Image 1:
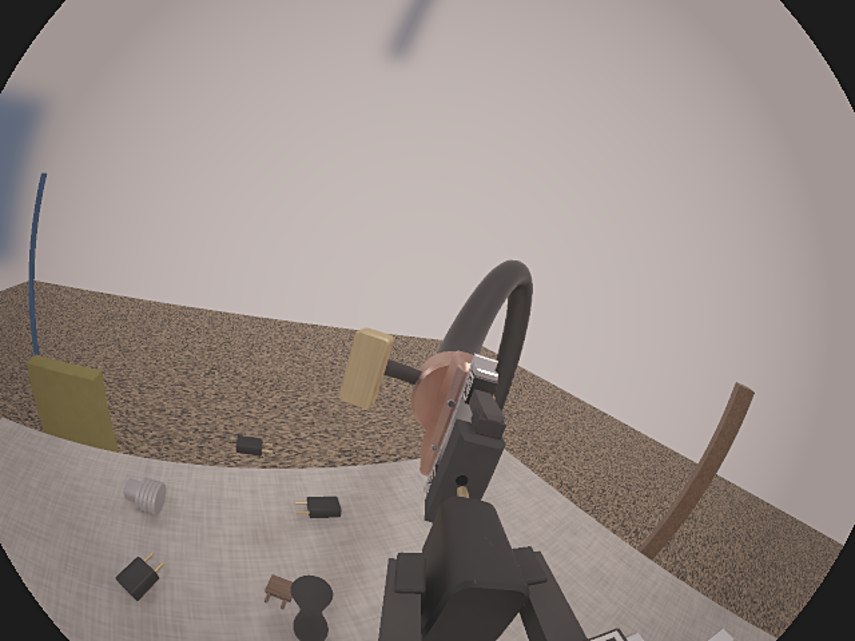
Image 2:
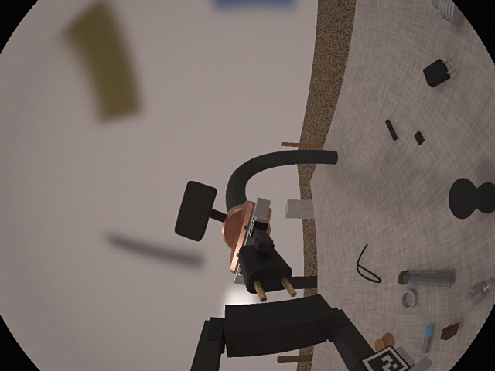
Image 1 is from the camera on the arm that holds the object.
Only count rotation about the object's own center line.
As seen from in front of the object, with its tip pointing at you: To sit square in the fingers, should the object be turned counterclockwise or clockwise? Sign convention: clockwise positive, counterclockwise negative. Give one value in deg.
+15
